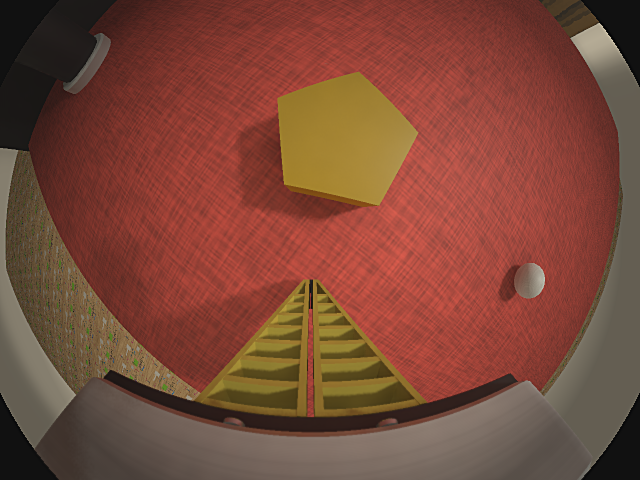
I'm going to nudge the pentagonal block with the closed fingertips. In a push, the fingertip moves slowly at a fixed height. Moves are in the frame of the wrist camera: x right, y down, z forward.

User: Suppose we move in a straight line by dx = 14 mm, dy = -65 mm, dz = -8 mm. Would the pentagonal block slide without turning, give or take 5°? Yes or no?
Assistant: Yes

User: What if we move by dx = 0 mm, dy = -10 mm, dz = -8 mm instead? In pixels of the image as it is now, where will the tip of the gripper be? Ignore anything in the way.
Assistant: (310, 270)

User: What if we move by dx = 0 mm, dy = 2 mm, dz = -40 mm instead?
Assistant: (307, 306)
